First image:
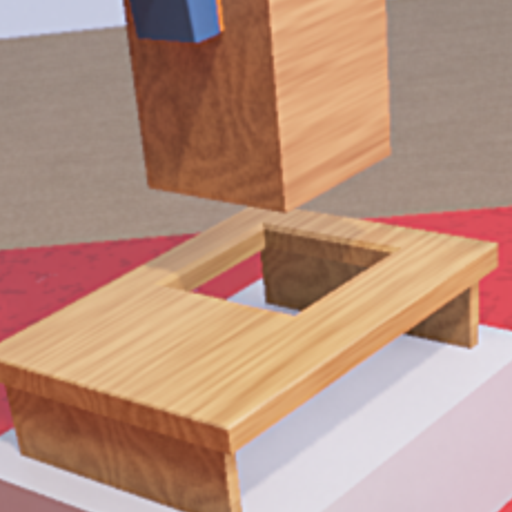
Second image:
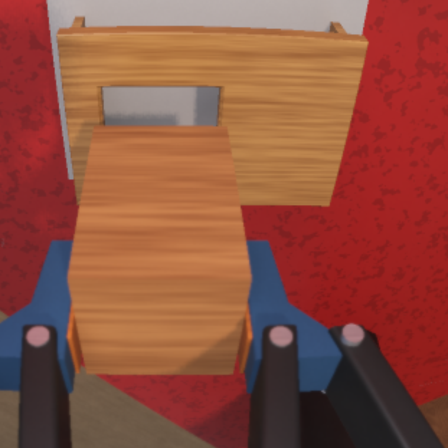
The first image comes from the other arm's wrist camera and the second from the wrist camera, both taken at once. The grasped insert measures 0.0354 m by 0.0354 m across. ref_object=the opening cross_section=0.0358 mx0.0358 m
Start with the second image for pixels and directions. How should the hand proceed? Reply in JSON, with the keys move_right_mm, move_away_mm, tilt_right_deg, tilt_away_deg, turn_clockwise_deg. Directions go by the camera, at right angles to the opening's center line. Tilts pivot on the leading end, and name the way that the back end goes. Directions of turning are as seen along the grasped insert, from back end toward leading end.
{"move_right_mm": 0.0, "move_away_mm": 0.1, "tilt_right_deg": 0, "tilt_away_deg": 0, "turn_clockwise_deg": 0}
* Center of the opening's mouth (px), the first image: (277, 265)
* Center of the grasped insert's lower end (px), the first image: (269, 171)
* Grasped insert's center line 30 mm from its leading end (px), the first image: (256, 17)
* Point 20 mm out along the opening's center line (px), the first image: (269, 173)
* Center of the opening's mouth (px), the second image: (160, 137)
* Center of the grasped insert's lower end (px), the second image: (160, 177)
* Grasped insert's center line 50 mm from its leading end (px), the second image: (159, 319)
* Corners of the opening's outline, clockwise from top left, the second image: (100, 88), (221, 88), (214, 181), (107, 181)
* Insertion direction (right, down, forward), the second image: [0.00, -0.70, 0.72]
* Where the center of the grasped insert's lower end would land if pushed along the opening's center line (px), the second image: (160, 137)
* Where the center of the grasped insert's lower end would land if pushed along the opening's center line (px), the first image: (277, 266)
